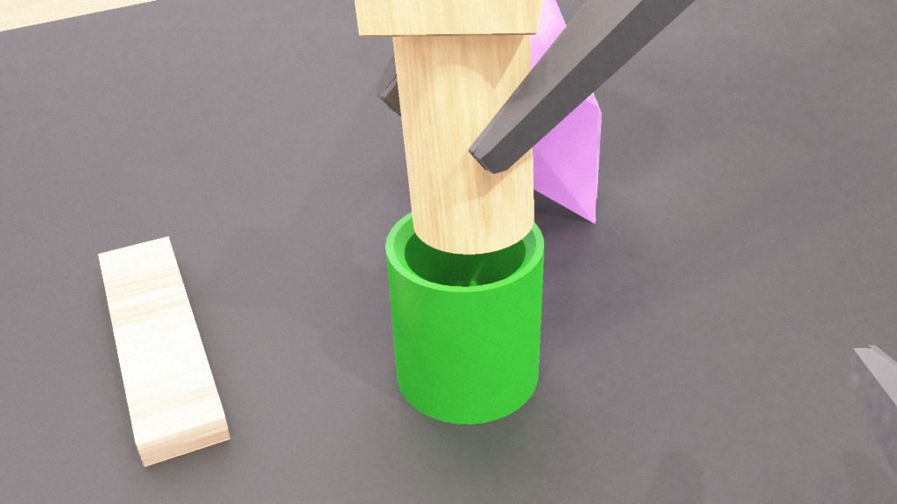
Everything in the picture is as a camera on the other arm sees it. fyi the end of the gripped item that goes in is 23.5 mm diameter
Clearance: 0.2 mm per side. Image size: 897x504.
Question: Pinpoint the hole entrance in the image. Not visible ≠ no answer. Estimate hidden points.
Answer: (464, 242)
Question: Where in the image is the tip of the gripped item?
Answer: (473, 219)
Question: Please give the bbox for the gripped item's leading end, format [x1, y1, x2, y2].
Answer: [413, 189, 533, 253]
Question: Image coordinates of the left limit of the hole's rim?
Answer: (403, 243)
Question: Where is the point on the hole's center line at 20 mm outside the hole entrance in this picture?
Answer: (462, 153)
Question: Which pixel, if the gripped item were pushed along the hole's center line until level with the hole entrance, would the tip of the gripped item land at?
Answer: (473, 237)
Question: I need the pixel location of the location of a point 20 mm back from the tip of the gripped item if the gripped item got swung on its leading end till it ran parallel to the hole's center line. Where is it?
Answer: (472, 128)
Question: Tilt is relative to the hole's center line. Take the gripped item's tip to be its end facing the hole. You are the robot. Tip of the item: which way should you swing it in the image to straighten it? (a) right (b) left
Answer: b
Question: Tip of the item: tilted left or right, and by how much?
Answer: Right by 3°
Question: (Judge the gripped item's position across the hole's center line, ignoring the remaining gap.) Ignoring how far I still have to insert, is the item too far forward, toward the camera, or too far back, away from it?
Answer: It's too far back.
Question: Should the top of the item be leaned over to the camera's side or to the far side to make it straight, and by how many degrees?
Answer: To the camera's side, 2 degrees.
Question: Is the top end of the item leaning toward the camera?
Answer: No
